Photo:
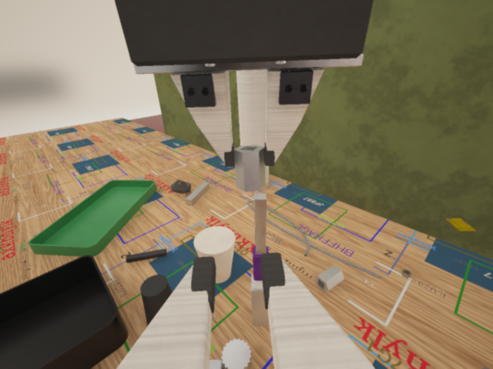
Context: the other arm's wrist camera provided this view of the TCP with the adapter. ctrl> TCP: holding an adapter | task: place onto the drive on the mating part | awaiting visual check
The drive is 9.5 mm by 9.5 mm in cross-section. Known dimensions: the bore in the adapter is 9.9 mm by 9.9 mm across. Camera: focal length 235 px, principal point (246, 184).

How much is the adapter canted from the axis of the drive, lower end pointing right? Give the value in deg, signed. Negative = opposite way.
1
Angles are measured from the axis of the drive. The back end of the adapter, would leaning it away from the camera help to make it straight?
No
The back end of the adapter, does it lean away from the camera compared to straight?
Yes
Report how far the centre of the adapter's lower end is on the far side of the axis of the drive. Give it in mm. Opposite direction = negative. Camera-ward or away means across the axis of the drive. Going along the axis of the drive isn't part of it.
-6
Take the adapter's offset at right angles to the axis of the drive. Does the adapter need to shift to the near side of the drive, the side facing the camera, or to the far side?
far
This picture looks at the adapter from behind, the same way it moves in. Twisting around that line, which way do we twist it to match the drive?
Counterclockwise.
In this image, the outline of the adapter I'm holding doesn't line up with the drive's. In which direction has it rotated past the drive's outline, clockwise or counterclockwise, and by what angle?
Clockwise, 23°.
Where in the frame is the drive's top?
(260, 196)
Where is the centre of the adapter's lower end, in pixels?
(251, 186)
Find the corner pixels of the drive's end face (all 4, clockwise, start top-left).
(254, 193), (266, 193), (266, 199), (254, 199)
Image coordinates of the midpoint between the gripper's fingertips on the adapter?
(249, 163)
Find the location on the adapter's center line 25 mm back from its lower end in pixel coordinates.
(249, 153)
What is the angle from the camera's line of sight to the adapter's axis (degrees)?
67°
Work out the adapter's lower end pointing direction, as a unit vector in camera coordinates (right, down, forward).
[0.06, 0.92, 0.39]
